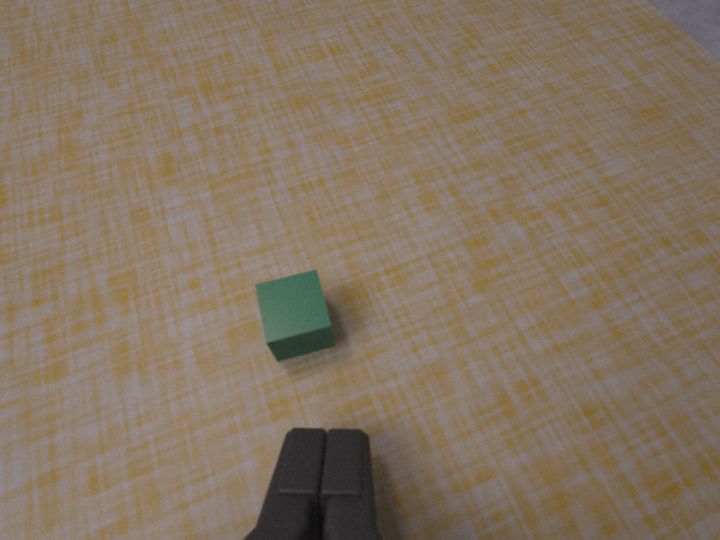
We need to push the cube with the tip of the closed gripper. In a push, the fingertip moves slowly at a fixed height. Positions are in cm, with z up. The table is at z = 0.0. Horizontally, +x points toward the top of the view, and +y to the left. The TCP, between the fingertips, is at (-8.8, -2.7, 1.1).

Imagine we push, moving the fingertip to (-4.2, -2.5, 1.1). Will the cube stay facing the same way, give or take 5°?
No

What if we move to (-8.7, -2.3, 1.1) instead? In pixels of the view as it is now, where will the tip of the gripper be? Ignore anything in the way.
(314, 453)
